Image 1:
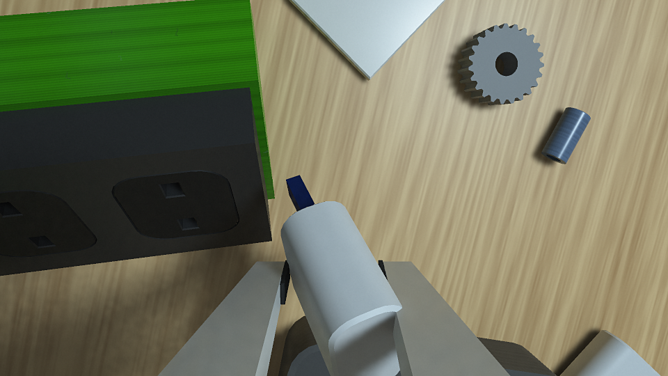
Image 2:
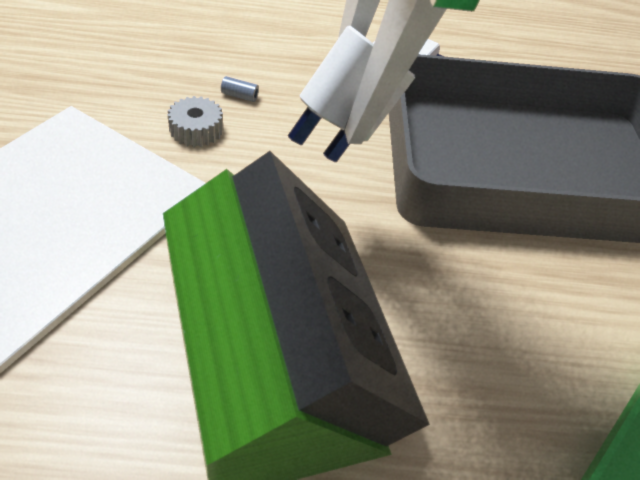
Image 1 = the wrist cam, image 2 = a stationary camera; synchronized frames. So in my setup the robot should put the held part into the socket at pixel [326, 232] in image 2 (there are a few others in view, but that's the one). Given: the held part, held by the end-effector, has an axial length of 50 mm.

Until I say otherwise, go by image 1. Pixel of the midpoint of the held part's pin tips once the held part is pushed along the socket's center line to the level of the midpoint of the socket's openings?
(294, 181)
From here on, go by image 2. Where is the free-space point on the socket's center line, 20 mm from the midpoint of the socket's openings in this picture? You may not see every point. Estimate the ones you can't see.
(368, 205)
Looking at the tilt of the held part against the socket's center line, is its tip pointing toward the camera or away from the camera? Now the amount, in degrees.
Away, 2 deg
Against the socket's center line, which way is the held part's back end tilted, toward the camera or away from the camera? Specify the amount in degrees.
Toward, 2 deg
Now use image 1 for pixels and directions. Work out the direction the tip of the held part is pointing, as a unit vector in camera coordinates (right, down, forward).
[-0.38, -0.65, 0.66]
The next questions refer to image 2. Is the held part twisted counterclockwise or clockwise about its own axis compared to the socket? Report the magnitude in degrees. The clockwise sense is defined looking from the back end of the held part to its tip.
Counterclockwise, 2 deg
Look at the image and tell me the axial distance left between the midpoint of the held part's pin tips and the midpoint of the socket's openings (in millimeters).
10 mm
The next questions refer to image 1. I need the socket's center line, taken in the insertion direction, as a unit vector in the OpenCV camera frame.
[-0.15, -0.86, 0.49]
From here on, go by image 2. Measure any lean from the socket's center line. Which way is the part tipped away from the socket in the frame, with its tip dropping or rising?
dropping
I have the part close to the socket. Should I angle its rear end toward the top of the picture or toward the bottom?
Bottom
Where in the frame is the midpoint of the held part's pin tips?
(312, 150)
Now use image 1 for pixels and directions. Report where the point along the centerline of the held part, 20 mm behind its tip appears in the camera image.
(323, 261)
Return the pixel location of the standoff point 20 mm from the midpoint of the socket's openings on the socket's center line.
(181, 269)
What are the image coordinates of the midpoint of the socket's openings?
(180, 208)
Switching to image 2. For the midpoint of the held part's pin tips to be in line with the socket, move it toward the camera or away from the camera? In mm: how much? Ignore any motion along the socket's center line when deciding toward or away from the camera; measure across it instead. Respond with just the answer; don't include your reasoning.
Toward, 18 mm
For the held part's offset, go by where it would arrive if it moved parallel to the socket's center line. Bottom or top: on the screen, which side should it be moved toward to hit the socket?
bottom
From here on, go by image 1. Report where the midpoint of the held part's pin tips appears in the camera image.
(298, 210)
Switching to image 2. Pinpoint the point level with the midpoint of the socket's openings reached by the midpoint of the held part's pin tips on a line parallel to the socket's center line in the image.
(293, 162)
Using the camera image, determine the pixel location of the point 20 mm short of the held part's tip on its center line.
(340, 111)
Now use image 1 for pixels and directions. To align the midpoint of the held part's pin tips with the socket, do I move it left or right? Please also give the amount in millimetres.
Left, 35 mm
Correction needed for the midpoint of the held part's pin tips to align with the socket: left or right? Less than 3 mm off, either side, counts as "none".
Left
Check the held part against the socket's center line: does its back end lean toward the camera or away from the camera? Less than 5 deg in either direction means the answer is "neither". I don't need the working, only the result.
Toward
